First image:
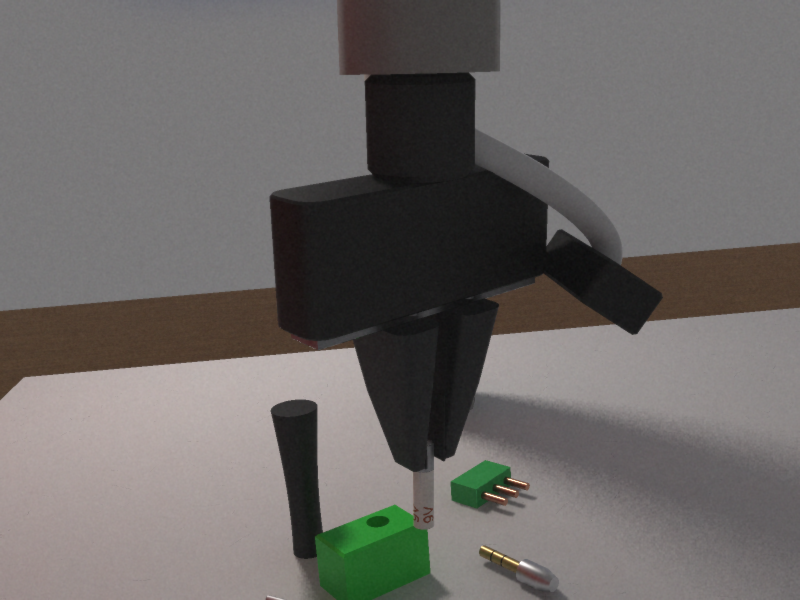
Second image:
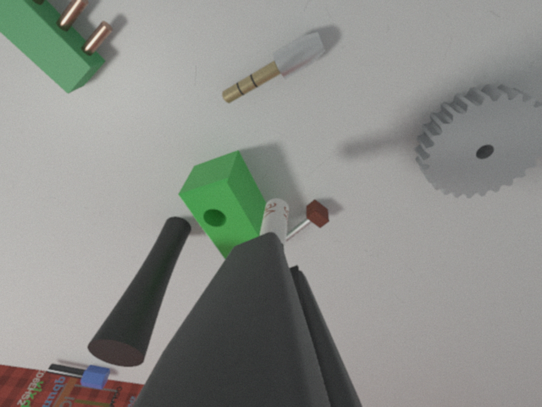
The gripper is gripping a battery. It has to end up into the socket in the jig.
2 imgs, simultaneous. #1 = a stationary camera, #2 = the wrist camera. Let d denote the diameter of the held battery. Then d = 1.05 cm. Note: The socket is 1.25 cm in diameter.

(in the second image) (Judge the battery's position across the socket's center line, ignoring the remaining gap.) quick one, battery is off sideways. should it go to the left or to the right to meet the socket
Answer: to the left
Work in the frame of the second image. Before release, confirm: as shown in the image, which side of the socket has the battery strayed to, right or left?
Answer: Right
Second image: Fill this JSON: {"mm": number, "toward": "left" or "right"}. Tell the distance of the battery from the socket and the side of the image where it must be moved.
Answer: {"mm": 28, "toward": "left"}
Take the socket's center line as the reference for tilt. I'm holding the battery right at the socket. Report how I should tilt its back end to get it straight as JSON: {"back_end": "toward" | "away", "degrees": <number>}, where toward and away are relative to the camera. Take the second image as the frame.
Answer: {"back_end": "away", "degrees": 3.1}
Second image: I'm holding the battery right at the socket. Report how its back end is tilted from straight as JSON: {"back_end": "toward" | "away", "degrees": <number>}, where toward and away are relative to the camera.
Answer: {"back_end": "toward", "degrees": 3.1}
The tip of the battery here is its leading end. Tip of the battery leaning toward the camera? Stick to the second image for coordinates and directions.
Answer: No
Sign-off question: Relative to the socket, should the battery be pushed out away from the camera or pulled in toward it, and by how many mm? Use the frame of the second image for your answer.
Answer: Out away from the camera, 25 mm
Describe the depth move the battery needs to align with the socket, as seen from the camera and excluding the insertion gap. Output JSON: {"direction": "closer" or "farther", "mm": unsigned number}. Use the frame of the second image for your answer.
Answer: {"direction": "farther", "mm": 25}
